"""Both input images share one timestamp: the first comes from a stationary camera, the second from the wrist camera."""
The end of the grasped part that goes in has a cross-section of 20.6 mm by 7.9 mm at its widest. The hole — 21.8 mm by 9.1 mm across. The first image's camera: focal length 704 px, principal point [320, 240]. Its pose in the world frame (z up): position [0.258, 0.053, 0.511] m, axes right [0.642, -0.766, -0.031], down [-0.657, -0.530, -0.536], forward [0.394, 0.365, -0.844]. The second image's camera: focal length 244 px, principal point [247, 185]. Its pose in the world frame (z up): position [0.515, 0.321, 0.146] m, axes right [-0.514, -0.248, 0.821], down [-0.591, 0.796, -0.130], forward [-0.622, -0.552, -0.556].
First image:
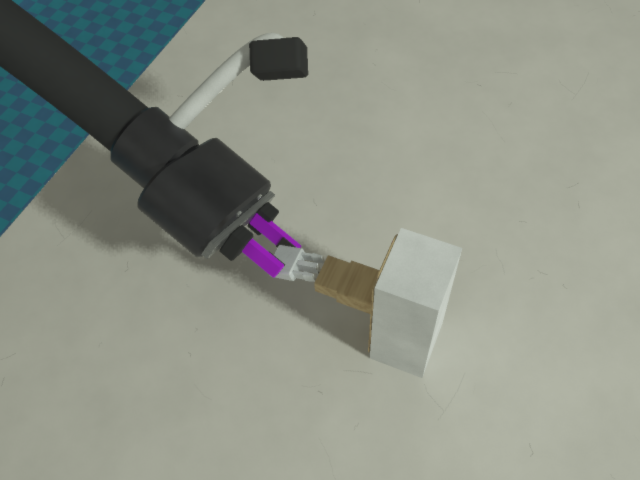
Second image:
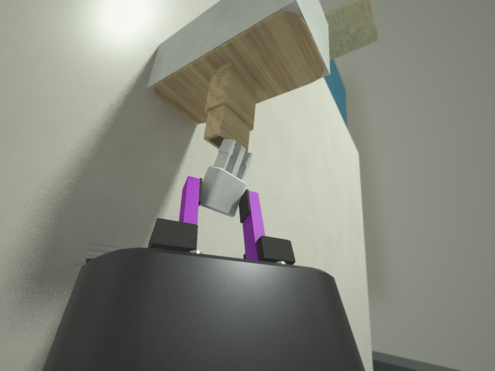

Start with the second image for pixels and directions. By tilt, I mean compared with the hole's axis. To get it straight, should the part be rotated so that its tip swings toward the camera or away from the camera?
Away from the camera

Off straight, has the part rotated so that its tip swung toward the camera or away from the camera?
Toward the camera

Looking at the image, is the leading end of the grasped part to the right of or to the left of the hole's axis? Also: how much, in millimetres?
Right, 6.9 mm

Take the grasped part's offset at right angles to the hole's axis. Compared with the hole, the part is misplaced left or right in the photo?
Right

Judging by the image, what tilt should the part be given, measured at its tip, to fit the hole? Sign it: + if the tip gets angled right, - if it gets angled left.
-12.9°

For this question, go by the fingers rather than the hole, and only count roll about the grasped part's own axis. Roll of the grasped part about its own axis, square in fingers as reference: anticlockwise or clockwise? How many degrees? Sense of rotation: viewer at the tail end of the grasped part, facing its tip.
Clockwise, 29.8°

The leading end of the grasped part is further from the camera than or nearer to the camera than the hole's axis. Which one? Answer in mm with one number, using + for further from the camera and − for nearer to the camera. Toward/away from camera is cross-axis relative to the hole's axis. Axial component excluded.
-4.2

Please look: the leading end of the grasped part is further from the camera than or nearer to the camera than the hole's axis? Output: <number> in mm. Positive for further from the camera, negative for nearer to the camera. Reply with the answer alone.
-4.2

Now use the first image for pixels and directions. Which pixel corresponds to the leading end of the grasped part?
[318, 268]

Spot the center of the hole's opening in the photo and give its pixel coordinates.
[321, 273]

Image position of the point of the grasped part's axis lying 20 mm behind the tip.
[295, 264]

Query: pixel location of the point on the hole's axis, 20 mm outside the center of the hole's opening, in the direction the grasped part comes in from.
[296, 264]

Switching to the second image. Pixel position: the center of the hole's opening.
[226, 146]

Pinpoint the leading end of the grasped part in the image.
[238, 146]

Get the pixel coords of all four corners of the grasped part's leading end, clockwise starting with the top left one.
[223, 138], [234, 139], [253, 154], [242, 153]

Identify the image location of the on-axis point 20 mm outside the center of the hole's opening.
[222, 178]

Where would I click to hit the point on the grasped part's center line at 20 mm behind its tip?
[226, 179]

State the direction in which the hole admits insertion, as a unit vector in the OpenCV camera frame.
[0.09, -0.93, 0.35]

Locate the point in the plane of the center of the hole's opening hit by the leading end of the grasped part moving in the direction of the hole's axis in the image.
[239, 144]

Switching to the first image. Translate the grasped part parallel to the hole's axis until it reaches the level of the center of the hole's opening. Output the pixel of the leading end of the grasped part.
[320, 269]

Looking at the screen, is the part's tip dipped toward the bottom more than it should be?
No

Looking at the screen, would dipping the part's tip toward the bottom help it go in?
Yes
